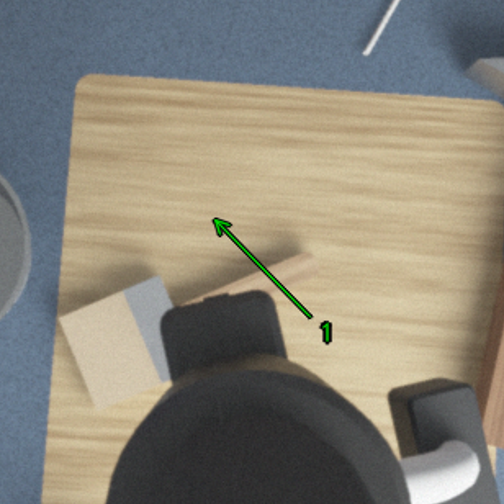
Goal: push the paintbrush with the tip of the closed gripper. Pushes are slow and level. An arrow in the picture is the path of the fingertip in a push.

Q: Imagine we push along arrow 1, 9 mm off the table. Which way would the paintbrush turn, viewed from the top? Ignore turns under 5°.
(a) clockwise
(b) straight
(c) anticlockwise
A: c
